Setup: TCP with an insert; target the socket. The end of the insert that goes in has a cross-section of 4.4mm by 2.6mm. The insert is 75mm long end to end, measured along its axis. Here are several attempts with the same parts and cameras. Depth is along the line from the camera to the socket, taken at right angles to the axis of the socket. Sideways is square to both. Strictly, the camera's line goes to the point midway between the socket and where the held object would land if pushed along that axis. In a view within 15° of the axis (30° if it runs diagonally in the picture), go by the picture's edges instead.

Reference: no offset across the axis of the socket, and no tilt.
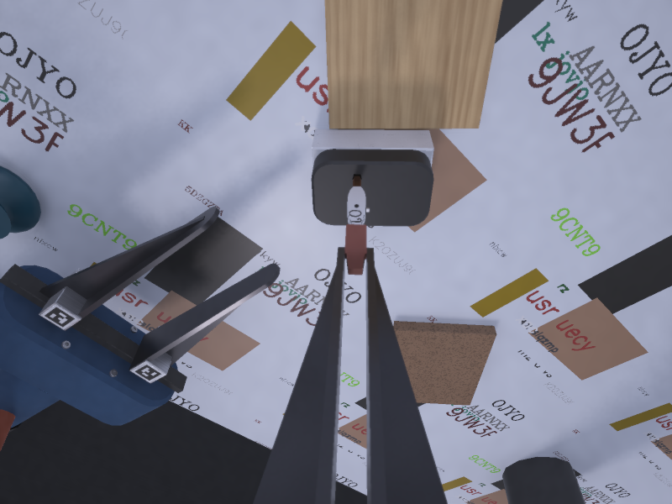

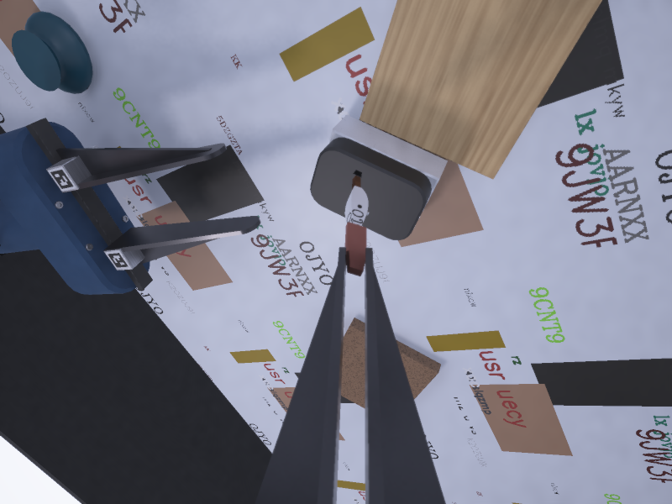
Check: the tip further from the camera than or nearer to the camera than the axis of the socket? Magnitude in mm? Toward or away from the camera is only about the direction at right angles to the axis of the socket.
3.4 mm nearer
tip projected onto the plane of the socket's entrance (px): [362, 170]

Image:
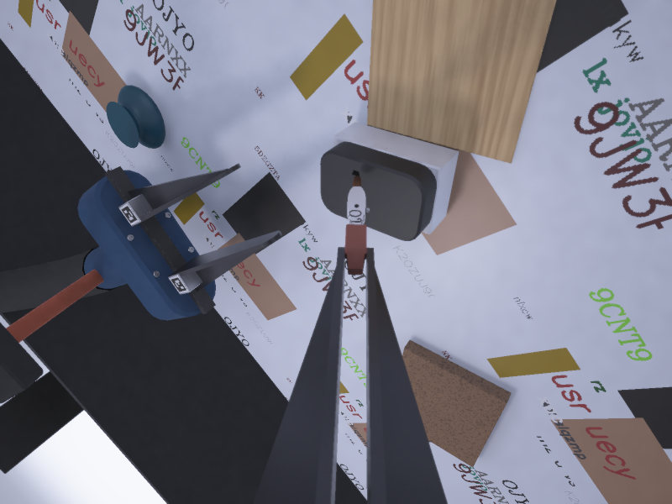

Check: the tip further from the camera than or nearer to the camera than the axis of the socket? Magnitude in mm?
2.3 mm nearer

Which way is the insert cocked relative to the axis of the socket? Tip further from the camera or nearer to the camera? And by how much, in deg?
22° further
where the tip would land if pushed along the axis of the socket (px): [360, 174]

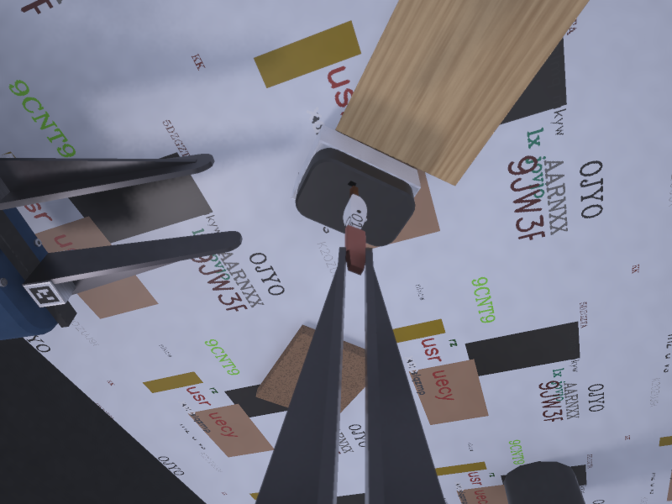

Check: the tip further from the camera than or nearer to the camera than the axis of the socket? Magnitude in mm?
2.7 mm nearer

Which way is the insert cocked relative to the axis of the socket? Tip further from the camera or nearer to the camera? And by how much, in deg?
3° further
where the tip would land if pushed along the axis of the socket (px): [354, 179]

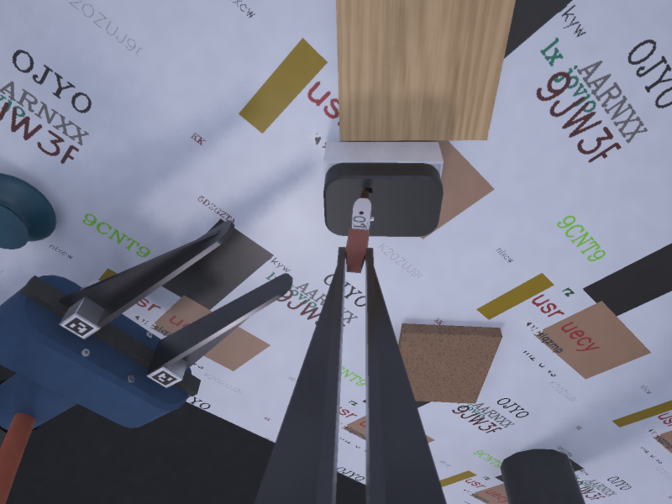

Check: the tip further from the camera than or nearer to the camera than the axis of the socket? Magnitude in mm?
0.3 mm nearer

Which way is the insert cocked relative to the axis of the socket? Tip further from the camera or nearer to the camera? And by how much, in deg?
9° further
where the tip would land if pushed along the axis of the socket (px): [365, 190]

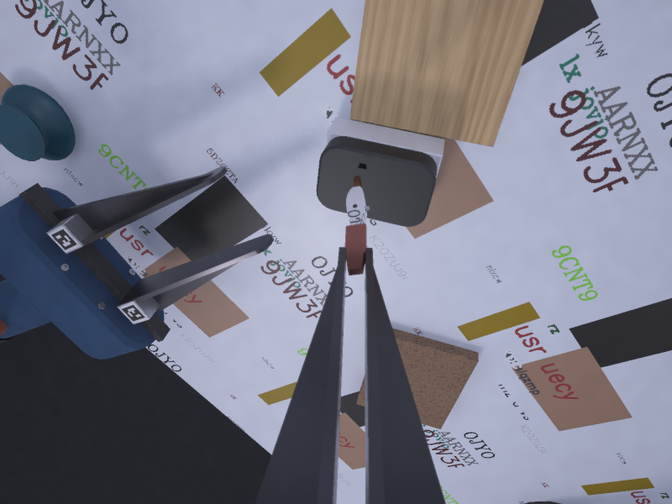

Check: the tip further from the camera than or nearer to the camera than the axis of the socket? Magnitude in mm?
1.4 mm further
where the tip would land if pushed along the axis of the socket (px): [361, 168]

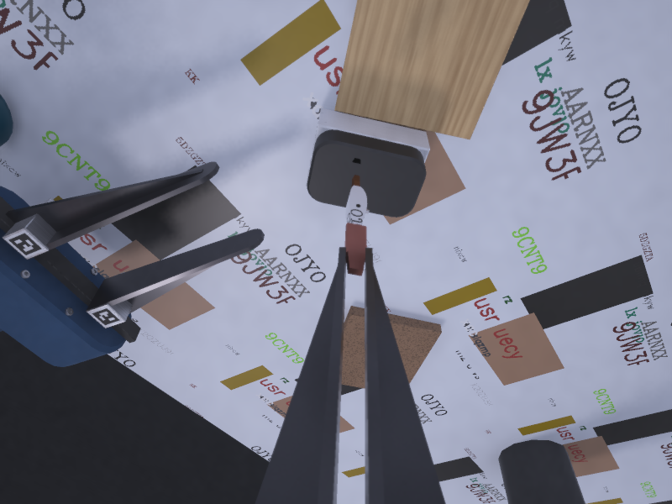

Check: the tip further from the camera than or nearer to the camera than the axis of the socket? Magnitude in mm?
0.1 mm further

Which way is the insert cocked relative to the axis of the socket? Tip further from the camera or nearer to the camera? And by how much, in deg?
0°
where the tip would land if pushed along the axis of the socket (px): [356, 161]
